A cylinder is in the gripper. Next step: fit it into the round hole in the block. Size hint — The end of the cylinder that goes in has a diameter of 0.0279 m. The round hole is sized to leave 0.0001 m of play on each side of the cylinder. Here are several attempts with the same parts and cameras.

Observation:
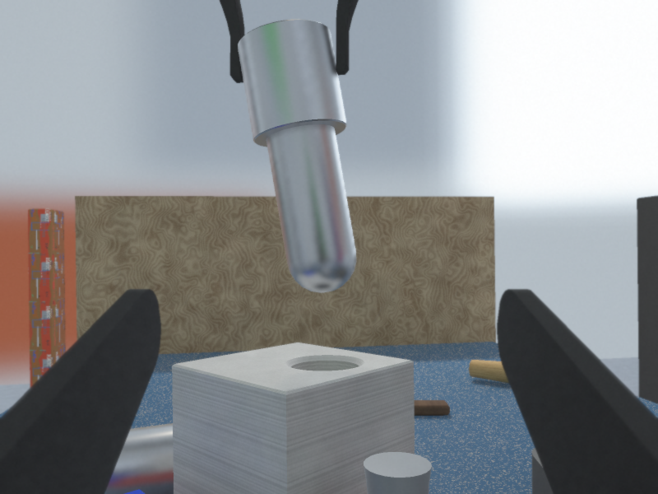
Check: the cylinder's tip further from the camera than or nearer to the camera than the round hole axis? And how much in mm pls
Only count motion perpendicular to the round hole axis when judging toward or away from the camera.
Nearer, 4.3 mm
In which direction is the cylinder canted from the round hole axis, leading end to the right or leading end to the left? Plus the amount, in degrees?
Right, 9 degrees
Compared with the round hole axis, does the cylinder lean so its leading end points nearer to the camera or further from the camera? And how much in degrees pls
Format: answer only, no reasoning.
Nearer, 2 degrees
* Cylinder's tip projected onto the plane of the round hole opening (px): [328, 364]

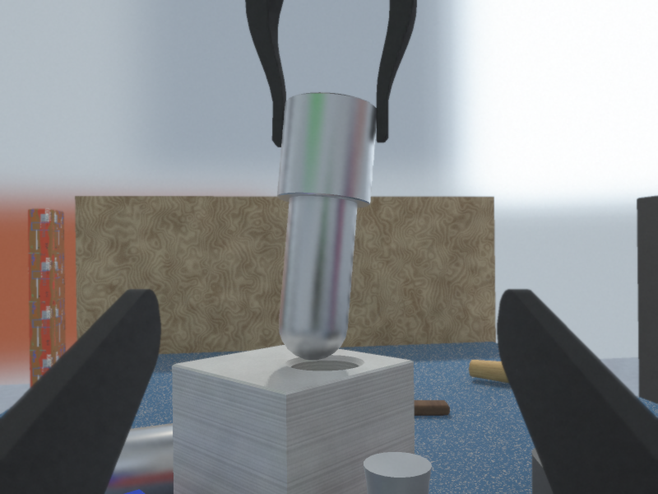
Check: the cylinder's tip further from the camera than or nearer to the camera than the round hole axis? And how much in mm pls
Nearer, 2.1 mm
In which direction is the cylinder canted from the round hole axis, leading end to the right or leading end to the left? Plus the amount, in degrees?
Left, 5 degrees
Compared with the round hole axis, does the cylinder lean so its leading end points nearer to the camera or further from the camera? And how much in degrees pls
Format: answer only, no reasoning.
Nearer, 3 degrees
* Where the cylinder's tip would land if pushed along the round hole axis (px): [310, 363]

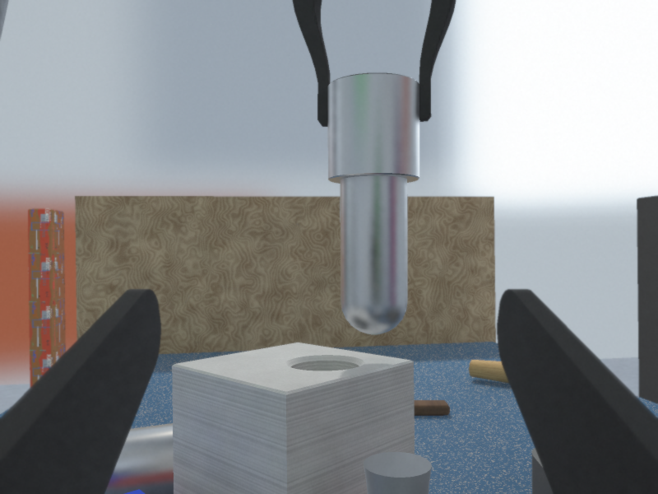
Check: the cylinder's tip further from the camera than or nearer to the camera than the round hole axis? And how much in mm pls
Further, 6.9 mm
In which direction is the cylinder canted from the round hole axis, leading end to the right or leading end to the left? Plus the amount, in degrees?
0 degrees
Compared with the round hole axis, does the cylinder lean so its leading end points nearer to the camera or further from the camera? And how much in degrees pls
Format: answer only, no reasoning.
0 degrees
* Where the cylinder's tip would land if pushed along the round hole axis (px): [374, 358]

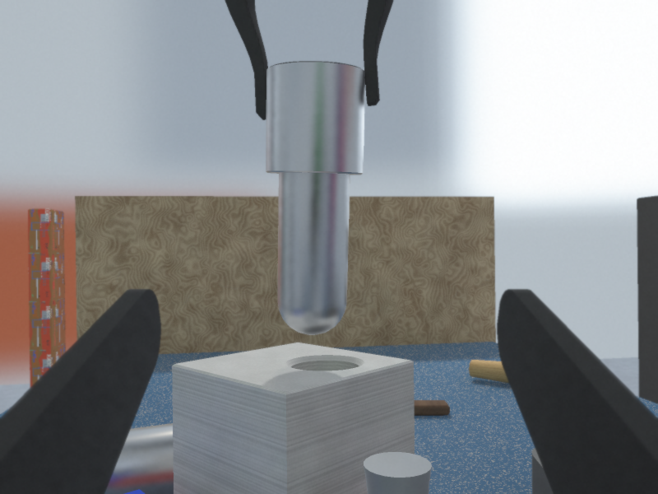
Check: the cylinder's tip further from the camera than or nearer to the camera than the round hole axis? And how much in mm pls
Nearer, 1.0 mm
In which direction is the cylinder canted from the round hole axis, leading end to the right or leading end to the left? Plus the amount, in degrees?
Left, 2 degrees
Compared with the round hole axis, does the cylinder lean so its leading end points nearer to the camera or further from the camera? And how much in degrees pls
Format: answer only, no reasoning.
Further, 6 degrees
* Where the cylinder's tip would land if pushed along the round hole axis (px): [312, 363]

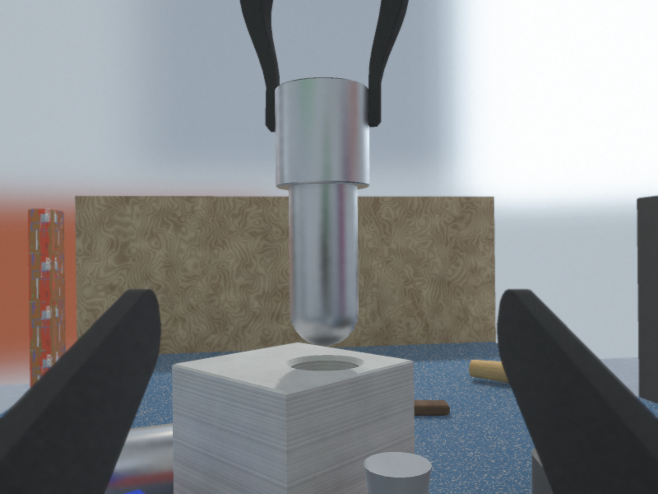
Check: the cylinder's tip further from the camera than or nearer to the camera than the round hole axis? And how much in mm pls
0.0 mm
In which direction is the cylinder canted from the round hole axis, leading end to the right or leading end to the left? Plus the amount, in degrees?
0 degrees
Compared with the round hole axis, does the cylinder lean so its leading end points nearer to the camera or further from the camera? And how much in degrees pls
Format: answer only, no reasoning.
0 degrees
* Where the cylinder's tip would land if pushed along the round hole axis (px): [324, 362]

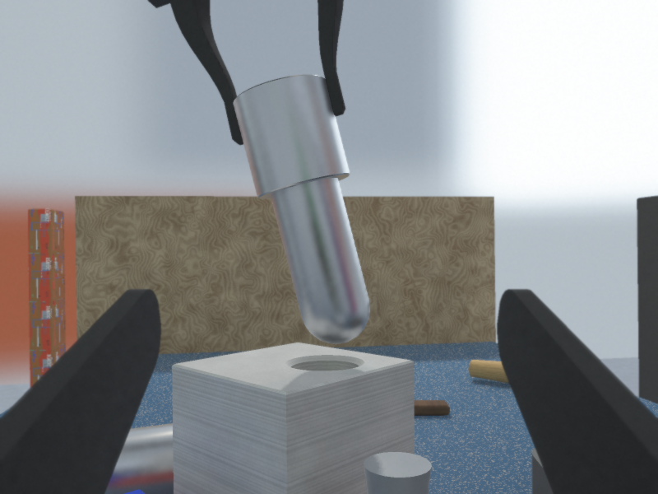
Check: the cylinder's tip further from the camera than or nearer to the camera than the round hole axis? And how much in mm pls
Nearer, 2.2 mm
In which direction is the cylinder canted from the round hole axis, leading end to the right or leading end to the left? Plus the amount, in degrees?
Right, 14 degrees
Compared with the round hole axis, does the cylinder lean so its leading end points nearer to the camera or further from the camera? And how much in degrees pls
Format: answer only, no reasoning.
Further, 1 degree
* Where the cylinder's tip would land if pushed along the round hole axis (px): [344, 363]
